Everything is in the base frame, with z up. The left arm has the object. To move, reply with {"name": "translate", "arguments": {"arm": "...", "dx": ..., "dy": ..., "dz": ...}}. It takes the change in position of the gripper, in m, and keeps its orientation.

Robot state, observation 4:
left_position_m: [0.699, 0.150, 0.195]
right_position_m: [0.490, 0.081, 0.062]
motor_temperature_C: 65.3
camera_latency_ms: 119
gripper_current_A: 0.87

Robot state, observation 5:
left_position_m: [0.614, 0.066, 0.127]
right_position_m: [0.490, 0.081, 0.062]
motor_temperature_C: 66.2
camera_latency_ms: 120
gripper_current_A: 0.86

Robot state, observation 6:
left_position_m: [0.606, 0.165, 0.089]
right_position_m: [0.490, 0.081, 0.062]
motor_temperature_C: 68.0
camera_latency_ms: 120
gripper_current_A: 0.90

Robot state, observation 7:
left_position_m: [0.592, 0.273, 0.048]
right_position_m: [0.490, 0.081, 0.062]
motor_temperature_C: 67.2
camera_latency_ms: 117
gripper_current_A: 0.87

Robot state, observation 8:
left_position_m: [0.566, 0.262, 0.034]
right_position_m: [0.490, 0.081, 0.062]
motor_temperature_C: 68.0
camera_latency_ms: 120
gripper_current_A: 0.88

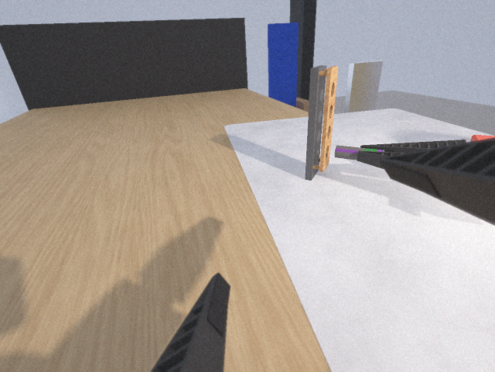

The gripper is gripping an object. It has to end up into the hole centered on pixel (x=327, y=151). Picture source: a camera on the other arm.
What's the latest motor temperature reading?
68.0 C
